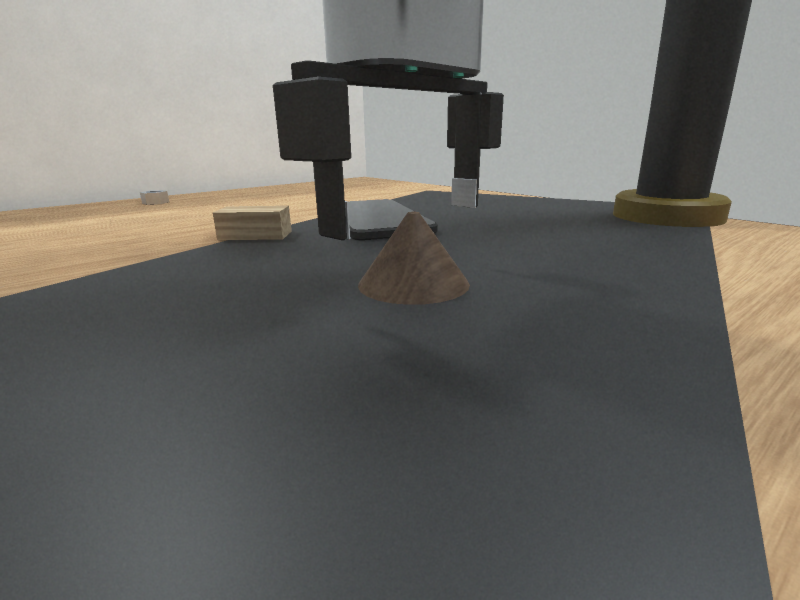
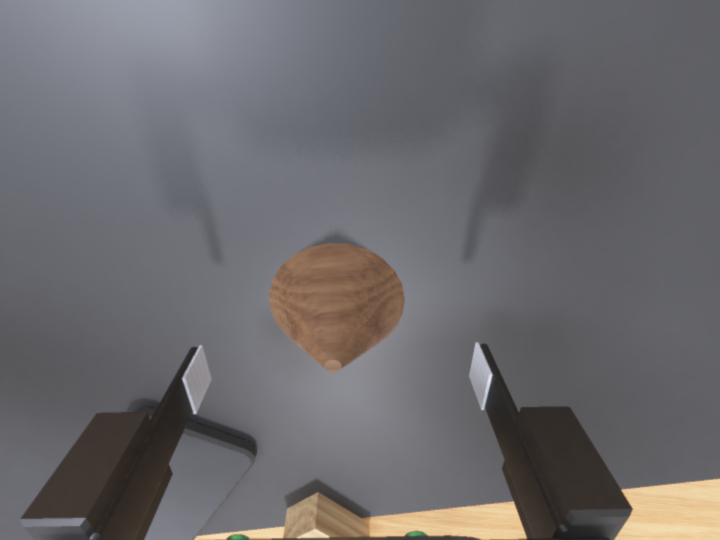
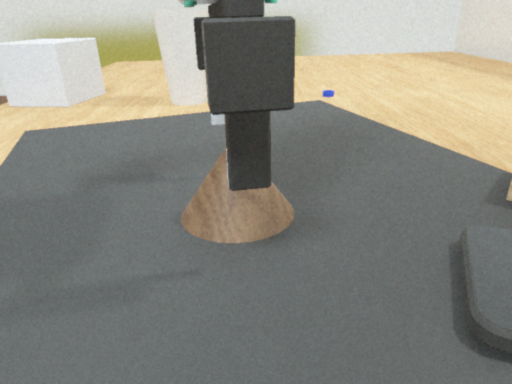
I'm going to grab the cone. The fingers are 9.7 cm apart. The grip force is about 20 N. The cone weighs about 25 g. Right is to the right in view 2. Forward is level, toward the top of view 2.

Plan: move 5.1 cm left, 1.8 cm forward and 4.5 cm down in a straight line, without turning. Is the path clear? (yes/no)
no
